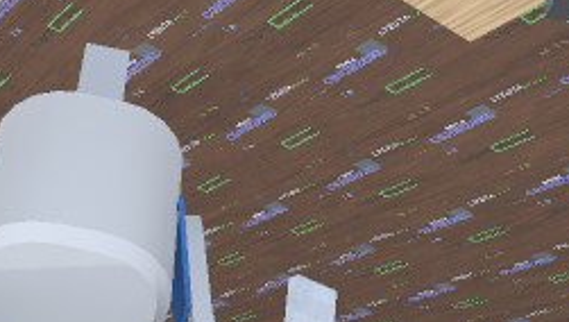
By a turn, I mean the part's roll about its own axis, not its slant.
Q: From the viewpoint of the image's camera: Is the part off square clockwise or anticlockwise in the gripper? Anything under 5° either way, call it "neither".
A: clockwise

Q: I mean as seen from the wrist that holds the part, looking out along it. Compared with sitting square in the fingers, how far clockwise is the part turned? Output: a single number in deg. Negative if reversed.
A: 9

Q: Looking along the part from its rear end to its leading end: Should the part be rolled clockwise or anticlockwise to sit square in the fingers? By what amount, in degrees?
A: 9° anticlockwise

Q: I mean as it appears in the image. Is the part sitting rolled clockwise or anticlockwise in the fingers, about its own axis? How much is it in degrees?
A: 9° clockwise
